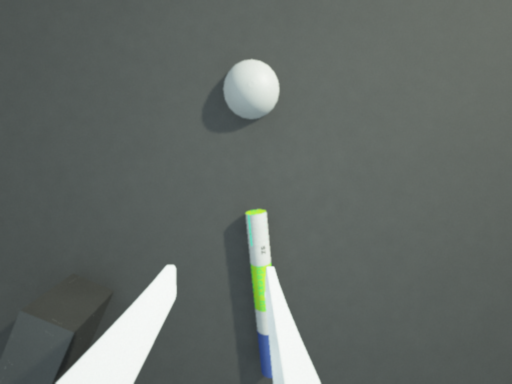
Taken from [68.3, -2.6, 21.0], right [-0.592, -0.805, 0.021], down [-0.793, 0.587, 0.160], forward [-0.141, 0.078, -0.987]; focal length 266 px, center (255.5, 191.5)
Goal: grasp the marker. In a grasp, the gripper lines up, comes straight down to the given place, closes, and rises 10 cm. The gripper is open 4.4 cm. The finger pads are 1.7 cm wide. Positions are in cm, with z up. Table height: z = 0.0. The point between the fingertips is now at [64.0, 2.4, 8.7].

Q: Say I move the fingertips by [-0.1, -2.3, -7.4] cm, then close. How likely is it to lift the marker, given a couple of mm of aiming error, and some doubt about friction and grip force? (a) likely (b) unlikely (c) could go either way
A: b
